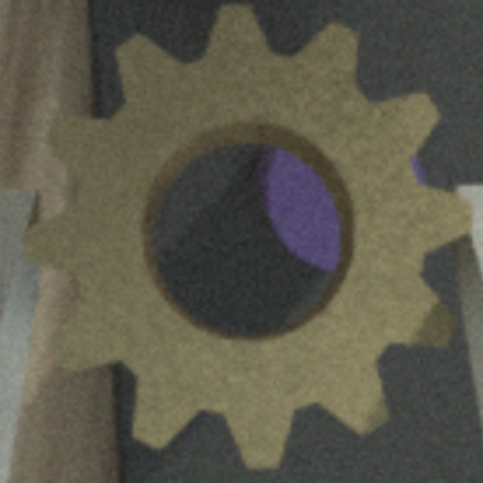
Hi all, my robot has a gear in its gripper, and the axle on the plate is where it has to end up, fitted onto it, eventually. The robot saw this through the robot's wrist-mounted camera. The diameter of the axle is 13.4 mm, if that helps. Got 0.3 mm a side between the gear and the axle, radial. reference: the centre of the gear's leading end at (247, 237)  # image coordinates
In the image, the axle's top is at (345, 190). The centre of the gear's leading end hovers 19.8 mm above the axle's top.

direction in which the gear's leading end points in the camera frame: [-0.01, 0.27, 0.96]
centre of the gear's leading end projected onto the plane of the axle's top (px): (243, 224)
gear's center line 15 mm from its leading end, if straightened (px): (250, 250)
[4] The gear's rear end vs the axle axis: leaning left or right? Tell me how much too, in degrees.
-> 1° left
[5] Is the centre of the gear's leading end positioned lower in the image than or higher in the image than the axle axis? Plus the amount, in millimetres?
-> 2.8 mm lower
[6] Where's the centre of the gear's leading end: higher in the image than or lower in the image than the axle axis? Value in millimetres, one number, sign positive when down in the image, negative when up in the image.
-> +2.8
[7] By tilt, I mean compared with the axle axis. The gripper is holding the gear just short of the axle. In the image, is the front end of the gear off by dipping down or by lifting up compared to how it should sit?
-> down
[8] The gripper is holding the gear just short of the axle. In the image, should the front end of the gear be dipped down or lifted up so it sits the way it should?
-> up
